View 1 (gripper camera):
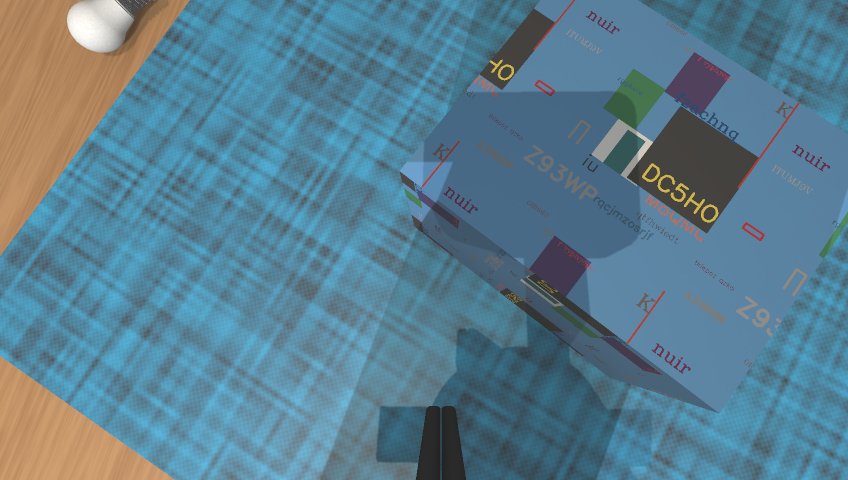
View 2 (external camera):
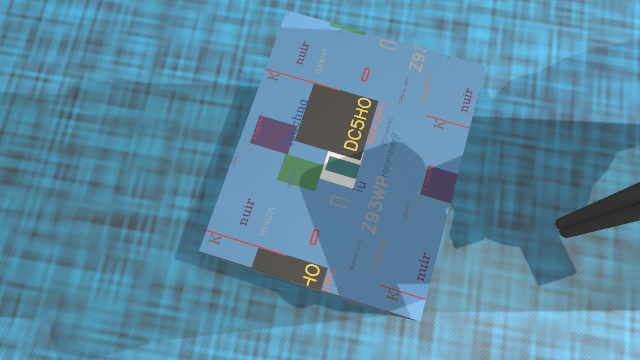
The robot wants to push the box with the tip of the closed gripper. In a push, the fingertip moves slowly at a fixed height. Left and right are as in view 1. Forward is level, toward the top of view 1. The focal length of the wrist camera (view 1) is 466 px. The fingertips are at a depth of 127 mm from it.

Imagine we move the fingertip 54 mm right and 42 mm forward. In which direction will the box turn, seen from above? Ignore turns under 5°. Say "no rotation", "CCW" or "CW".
CCW

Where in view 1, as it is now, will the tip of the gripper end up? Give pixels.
(628, 270)

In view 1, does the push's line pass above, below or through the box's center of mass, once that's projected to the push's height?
Below it
